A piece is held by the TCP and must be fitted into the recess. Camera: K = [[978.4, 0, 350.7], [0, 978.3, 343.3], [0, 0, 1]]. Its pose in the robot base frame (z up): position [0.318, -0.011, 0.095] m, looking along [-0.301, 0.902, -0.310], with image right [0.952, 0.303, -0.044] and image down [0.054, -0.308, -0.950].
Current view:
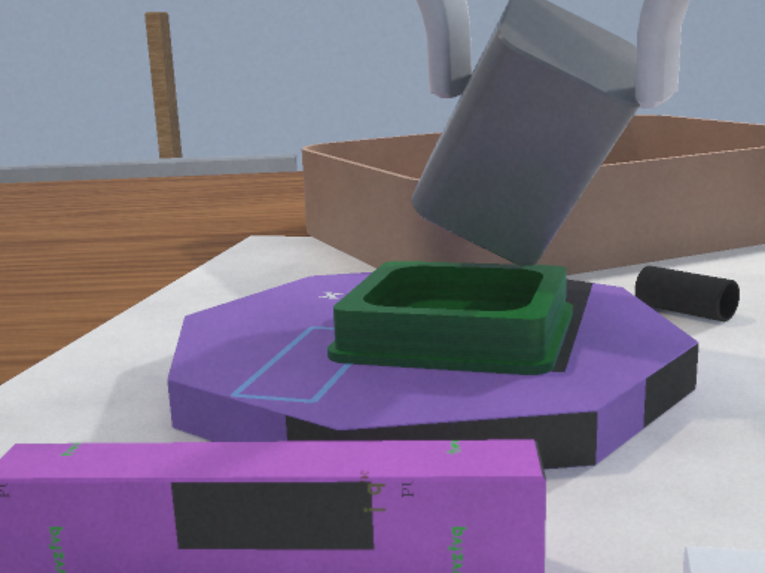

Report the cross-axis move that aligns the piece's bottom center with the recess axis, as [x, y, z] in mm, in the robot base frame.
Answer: [-1.2, -32.0, 0.0]
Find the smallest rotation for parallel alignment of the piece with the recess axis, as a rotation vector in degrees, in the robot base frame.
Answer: [-17, -30, 0]
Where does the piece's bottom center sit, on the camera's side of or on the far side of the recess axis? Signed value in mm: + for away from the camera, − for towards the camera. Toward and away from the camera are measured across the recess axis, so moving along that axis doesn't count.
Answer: 31
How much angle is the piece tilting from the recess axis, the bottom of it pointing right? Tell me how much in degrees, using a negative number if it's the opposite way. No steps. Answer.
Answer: -25.6
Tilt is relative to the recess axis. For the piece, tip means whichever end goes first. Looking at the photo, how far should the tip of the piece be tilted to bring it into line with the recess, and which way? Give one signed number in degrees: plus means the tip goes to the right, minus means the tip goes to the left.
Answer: 25.6°
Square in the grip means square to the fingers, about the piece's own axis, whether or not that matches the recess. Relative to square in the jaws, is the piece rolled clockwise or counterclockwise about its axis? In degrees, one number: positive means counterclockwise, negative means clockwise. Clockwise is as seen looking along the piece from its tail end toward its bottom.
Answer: 21.0
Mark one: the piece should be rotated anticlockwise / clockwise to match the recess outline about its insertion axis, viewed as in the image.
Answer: clockwise
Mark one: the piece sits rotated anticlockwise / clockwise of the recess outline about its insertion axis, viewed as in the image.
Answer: anticlockwise
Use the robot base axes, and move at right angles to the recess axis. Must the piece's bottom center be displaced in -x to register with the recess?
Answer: yes
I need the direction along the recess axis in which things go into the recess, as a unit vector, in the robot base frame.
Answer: [0.00, 0.00, -1.00]
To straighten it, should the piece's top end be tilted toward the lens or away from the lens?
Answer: Away from the lens, 24.0 degrees.
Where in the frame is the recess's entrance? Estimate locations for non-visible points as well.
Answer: [455, 286]
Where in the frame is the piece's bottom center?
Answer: [481, 207]
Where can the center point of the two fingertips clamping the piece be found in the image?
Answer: [547, 98]
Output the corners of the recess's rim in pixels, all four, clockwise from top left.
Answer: [354, 305], [398, 265], [547, 269], [525, 312]
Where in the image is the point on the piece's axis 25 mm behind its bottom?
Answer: [521, 138]
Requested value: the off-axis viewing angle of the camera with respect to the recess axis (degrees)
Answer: 75.1
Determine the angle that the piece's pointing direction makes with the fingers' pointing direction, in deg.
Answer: 31.5
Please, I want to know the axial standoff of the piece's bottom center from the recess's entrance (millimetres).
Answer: 16
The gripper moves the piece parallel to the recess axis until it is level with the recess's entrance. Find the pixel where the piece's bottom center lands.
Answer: [481, 259]
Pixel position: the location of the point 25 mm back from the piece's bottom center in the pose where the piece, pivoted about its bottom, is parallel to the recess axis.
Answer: [481, 120]
